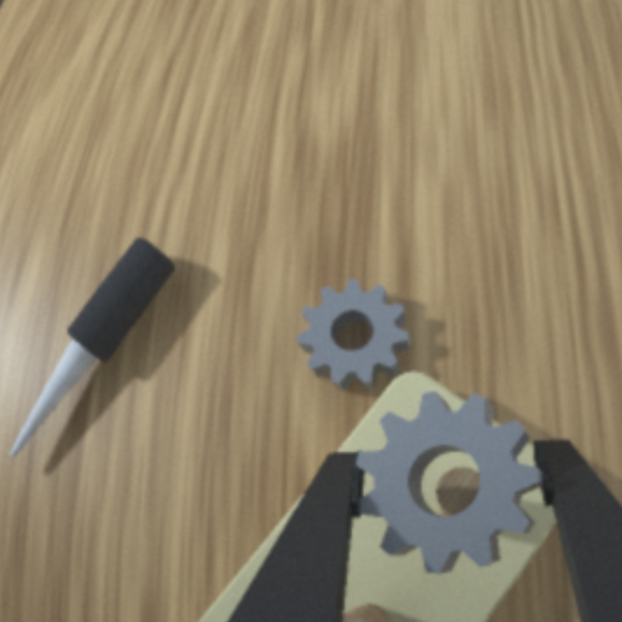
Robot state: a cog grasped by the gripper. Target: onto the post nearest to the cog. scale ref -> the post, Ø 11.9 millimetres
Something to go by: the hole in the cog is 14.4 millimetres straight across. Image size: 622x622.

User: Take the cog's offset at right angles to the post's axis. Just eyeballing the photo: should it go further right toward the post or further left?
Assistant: It should go further right.
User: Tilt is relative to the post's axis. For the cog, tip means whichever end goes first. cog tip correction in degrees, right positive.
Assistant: -13
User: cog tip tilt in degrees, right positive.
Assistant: 13
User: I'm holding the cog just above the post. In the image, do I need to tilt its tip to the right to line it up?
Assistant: No
